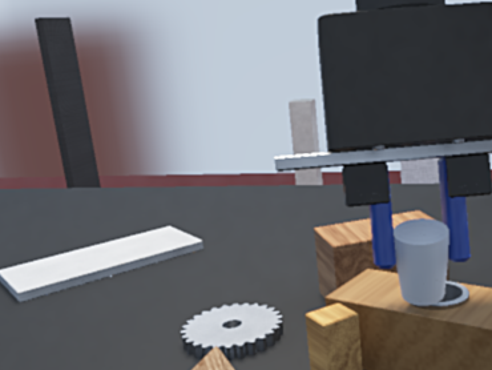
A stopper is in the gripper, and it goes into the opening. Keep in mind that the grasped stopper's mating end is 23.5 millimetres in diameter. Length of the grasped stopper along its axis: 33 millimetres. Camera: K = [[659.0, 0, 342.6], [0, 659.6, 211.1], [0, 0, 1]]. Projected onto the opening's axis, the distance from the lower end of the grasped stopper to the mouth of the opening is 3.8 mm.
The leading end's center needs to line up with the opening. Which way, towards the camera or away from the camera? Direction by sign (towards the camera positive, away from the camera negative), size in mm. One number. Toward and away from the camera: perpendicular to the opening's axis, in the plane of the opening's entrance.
-9.6

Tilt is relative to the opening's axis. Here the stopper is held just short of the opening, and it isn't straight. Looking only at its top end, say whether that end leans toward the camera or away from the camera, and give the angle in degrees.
Toward the camera, 10°

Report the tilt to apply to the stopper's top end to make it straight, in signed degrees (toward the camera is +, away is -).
-10°

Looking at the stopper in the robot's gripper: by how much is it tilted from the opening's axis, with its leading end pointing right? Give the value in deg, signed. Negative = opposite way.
-1

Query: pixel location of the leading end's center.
x=422, y=293

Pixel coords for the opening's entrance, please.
x=437, y=292

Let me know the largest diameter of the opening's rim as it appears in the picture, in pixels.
50 px

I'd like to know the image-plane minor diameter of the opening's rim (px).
20 px

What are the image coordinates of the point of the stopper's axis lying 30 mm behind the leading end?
x=420, y=237

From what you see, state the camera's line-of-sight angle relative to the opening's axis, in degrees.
67 deg

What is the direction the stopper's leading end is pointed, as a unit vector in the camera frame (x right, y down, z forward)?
[0.08, 0.89, 0.44]

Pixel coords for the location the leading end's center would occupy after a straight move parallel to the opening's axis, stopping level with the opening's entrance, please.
x=423, y=300

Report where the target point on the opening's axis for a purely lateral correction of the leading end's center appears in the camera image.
x=437, y=285
